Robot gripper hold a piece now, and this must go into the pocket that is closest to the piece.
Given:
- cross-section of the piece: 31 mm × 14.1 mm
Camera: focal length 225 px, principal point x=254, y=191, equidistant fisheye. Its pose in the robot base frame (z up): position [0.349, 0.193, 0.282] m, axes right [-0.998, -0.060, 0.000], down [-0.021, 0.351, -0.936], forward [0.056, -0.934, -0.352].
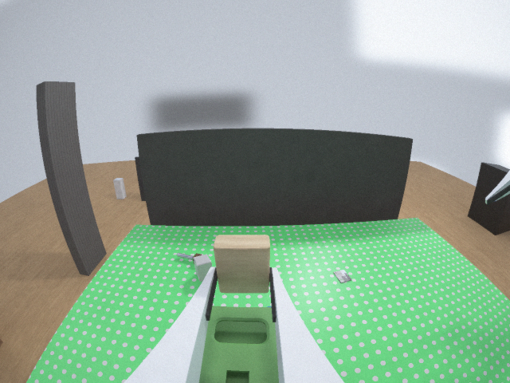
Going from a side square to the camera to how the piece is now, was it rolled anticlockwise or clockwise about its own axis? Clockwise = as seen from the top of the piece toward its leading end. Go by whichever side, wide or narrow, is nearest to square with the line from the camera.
clockwise

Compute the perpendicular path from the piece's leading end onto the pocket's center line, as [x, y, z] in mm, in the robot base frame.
[3.5, 6.5, 0.0]

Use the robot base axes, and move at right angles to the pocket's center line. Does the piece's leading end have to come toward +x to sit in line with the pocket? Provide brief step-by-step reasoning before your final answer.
Move to the right ≈ -4.4 mm, along [-0.99, -0.14, 0.00]
Move away from the viewer ≈ -6.0 mm, along [0.14, -0.99, 0.00]
x: -4.4 × -0.99 + -6.0 × 0.14 = 3.5 mm
Answer: yes

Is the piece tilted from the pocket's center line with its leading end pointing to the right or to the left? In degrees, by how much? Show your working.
Leading end at x=244, y=286
30 mm back along its center line: x=242, y=248
If it were straight, that would be at x=243, y=248
The difference has a component of 0.7 px to the left
At about 1.76 px/mm, that's 0.7 / 1.76 = 0.4 mm
Its top leans asin(0.4 / 30) = 1° that way, so its leading end points to the right
Answer: right, 1°

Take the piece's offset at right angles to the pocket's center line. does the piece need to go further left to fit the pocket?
yes

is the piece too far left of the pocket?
no

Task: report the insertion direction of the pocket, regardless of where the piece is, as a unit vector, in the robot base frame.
[0.00, 0.00, -1.00]

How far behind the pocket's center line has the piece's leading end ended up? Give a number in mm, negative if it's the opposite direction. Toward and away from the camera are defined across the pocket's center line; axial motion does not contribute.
6.0

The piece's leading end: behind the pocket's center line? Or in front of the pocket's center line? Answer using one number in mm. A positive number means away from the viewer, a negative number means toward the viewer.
6.0

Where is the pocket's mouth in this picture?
x=240, y=330

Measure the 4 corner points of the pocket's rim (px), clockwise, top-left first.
x=216, y=318, x=266, y=319, x=267, y=342, x=212, y=340

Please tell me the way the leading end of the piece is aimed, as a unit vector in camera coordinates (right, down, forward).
[0.01, 0.93, 0.36]

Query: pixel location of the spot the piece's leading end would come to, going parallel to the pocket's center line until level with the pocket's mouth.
x=246, y=324

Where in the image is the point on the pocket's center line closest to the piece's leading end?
x=237, y=292
